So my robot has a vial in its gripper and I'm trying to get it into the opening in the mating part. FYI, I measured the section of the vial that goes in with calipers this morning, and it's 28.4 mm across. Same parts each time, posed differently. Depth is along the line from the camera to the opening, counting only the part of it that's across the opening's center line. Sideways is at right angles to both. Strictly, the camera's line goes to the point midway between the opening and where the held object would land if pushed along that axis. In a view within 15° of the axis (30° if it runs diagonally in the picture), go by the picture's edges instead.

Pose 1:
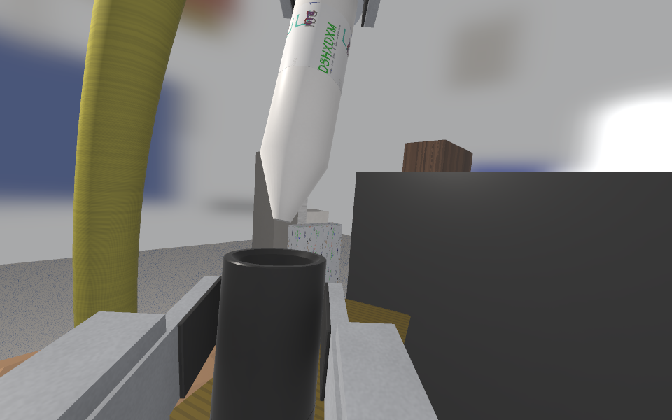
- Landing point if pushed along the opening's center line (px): (279, 254)

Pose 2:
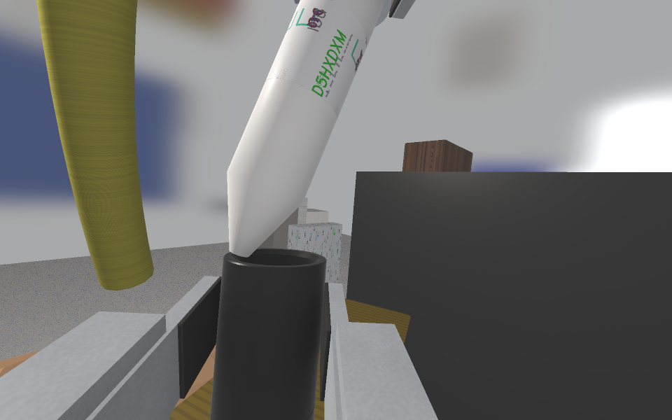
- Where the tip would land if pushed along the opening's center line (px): (239, 256)

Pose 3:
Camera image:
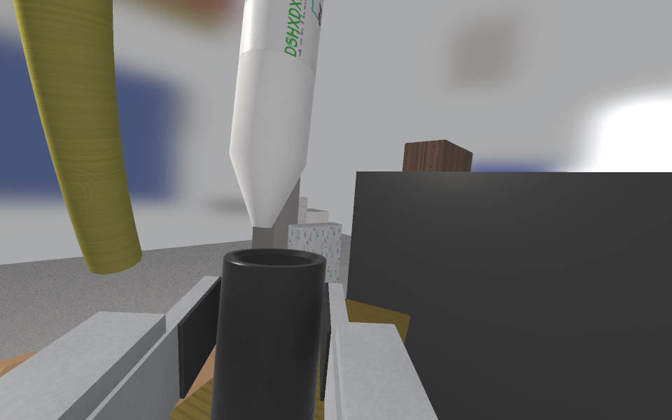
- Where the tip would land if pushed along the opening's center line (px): (259, 255)

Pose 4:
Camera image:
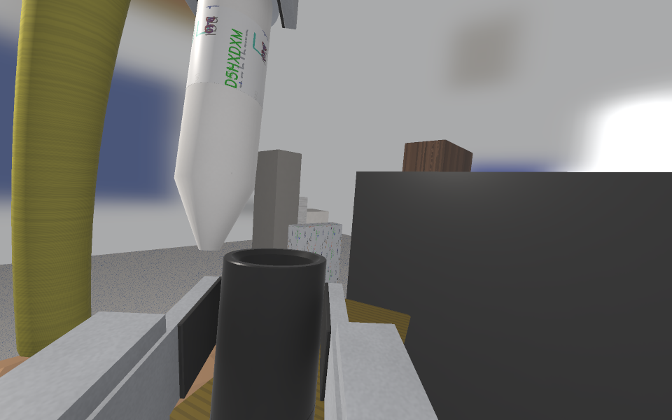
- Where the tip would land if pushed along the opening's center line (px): (209, 251)

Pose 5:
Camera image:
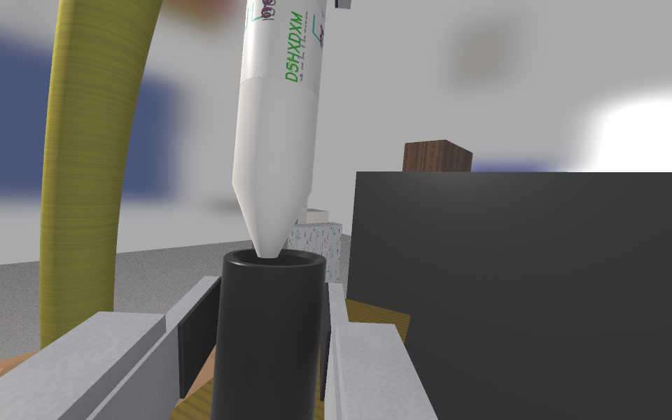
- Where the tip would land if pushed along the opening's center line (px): (267, 257)

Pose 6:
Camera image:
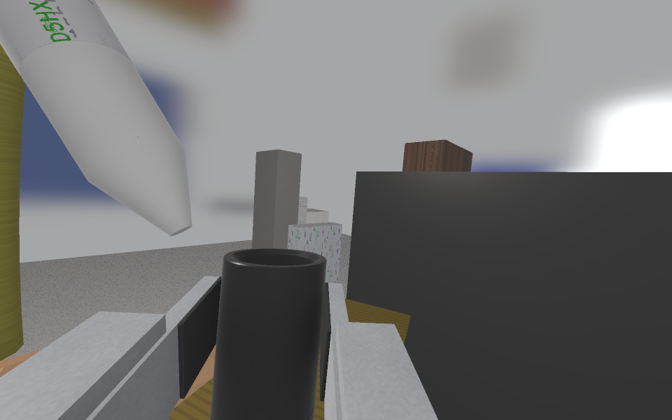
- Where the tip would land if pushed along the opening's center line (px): (179, 254)

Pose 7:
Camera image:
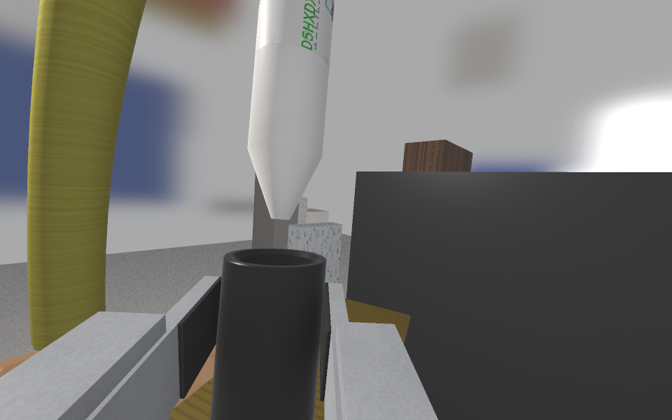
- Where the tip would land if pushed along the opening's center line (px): (277, 255)

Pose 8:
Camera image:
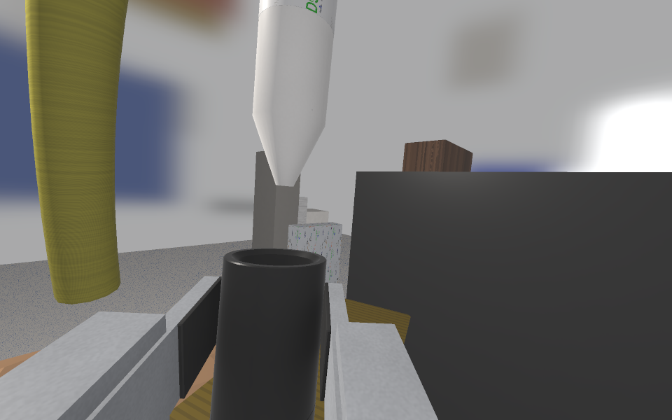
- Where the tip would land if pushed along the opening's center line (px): (279, 253)
